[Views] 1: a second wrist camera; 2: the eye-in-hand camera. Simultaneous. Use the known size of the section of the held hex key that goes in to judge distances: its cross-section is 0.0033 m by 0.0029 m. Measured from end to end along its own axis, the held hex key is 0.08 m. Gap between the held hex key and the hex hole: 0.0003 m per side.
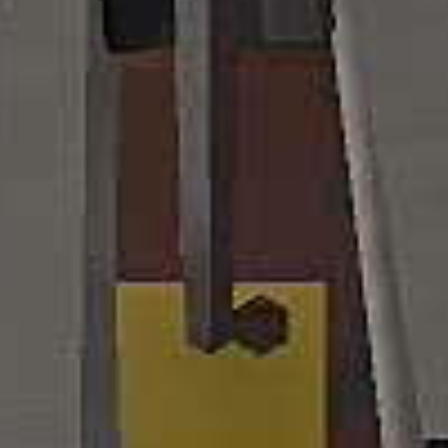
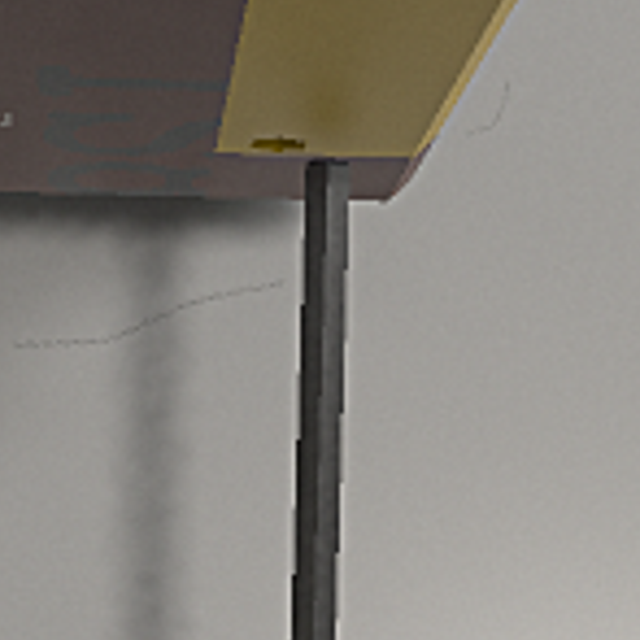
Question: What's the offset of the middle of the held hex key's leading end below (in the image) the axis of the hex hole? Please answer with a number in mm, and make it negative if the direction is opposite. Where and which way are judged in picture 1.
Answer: +0.5
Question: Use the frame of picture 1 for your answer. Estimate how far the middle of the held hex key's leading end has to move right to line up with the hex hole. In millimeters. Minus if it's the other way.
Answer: +3.2
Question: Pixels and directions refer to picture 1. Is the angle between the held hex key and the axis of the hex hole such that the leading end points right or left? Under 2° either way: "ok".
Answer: ok
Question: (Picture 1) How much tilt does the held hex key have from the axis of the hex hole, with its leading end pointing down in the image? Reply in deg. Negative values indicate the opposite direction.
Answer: +5
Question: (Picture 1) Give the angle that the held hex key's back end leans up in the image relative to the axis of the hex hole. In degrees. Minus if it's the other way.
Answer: +5
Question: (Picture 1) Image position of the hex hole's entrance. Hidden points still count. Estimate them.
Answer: (260, 325)
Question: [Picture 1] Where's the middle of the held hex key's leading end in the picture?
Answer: (208, 330)
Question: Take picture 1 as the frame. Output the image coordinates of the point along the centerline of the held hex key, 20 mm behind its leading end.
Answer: (207, 220)
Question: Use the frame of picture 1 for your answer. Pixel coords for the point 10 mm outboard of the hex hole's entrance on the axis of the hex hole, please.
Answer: (260, 288)
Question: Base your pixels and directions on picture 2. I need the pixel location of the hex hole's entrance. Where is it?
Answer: (278, 144)
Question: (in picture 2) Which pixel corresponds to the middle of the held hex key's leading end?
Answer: (328, 162)
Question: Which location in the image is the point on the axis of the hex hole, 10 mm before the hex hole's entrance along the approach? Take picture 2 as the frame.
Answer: (277, 296)
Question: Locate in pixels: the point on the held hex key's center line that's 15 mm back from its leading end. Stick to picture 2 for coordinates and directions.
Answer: (320, 393)
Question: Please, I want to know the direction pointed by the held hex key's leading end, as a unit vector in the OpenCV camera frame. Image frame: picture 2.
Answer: [0.03, -0.99, 0.16]
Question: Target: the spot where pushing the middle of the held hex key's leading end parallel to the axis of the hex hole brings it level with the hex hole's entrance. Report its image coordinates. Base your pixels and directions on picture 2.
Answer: (328, 144)
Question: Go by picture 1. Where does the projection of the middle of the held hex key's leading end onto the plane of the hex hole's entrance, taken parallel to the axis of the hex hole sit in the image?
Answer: (209, 334)
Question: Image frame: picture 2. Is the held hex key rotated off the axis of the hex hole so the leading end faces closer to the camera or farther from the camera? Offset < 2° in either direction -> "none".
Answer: Closer
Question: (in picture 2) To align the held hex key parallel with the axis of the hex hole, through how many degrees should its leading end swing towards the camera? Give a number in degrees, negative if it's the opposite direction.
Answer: -5
